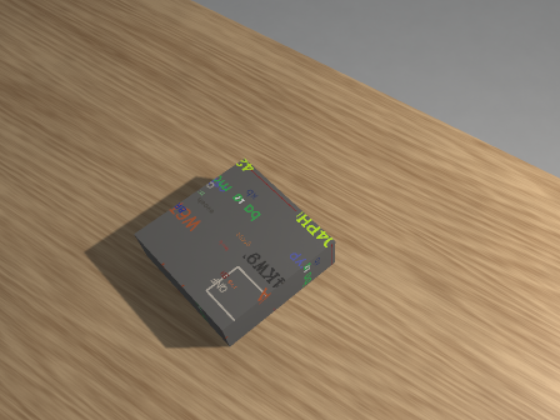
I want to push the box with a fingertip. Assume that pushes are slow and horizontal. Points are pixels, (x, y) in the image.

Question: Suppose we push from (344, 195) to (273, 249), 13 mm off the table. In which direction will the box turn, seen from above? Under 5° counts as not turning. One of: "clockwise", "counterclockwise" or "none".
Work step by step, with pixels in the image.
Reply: In the image, it goes mostly left.
The center of mass is at (237, 248).
The push's line passes below the center of mass.
Pushing left, below the center of mass, turns it clockwise.
Answer: clockwise
